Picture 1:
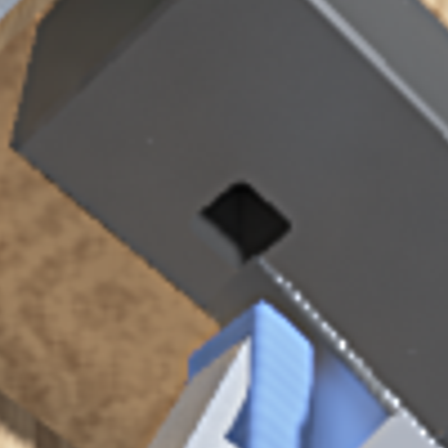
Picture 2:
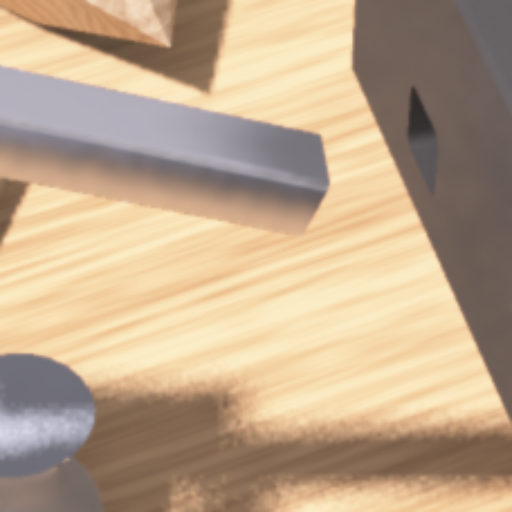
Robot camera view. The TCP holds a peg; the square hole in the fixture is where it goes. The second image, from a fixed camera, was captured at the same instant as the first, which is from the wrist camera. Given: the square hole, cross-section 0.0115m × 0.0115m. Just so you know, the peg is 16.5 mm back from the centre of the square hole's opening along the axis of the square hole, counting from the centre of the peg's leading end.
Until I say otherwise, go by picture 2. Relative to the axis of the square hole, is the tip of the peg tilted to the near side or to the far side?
Far side
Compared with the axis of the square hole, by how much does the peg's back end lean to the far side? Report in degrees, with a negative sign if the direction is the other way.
-9.8
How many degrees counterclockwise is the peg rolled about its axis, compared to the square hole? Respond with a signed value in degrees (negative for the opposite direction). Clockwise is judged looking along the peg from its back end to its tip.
-1.1
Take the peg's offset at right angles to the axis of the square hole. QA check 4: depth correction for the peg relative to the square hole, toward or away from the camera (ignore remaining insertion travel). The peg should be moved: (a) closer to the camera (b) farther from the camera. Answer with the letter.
b
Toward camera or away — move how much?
2 mm away from the camera.
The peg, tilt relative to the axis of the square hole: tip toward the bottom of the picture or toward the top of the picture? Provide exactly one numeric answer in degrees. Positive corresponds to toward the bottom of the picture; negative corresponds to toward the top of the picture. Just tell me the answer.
21.3
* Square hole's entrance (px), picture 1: [240, 225]
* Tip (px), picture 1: [256, 305]
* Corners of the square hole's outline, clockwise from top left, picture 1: [184, 224], [241, 176], [296, 226], [239, 273]
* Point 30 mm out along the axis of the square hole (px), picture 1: [239, 344]
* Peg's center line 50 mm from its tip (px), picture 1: [327, 397]
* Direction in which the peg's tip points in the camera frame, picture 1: [-0.19, -0.28, 0.94]
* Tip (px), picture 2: [310, 185]
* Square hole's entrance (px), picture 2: [422, 140]
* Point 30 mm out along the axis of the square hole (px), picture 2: [201, 183]
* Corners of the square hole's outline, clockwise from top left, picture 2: [411, 80], [439, 138], [434, 201], [407, 142]
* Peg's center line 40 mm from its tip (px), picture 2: [13, 124]
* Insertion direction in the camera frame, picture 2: [0.95, -0.16, 0.28]
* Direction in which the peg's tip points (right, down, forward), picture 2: [0.90, 0.22, 0.38]
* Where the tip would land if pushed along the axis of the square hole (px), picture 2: [431, 161]
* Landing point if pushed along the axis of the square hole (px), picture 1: [255, 243]
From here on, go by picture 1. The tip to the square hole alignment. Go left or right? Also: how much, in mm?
Left, 2 mm
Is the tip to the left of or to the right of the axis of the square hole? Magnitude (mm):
Right, 2 mm
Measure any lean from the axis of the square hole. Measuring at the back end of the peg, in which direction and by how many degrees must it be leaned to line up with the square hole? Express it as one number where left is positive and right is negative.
+8.8°
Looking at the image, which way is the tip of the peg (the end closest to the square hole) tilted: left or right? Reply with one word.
left
